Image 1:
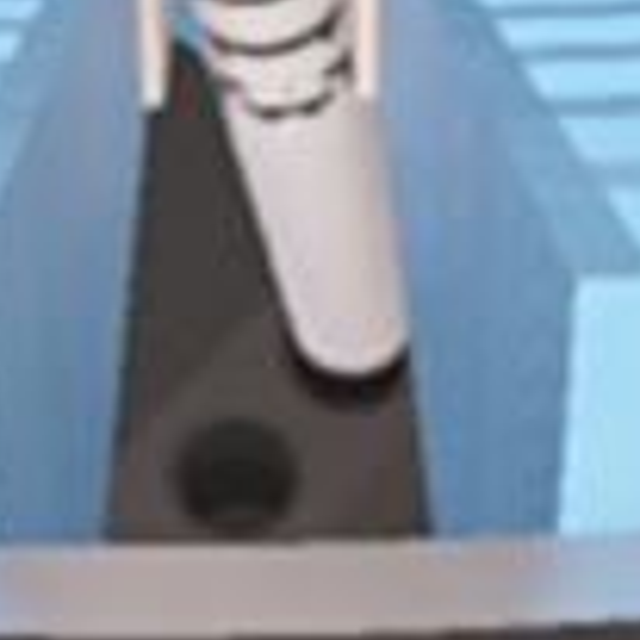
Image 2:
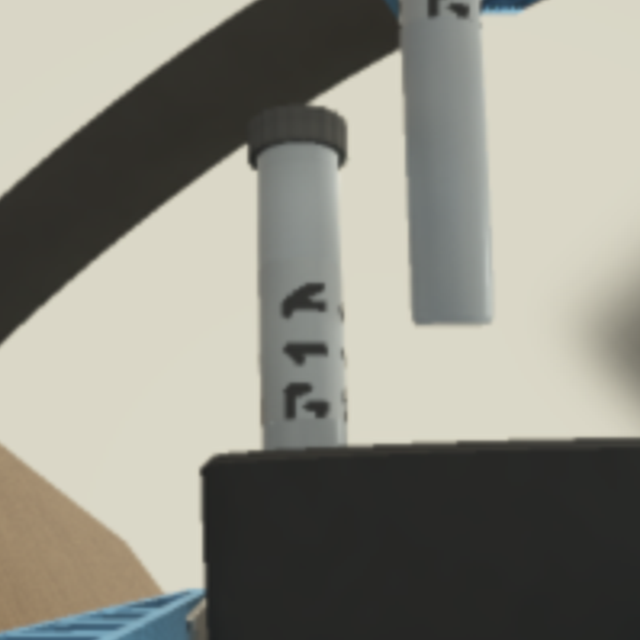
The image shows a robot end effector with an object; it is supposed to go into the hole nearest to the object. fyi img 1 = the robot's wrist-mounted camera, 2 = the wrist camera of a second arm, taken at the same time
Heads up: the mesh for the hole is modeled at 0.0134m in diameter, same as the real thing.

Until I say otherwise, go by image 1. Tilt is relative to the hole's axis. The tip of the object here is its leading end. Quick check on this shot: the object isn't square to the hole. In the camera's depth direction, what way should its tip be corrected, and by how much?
Away from the camera, 6°
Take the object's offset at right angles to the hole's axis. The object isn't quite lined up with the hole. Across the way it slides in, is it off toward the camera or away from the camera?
toward
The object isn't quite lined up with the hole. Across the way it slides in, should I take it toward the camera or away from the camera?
away
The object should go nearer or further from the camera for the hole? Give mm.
Further, 3.6 mm.
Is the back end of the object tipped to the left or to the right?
left
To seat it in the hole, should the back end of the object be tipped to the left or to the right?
right
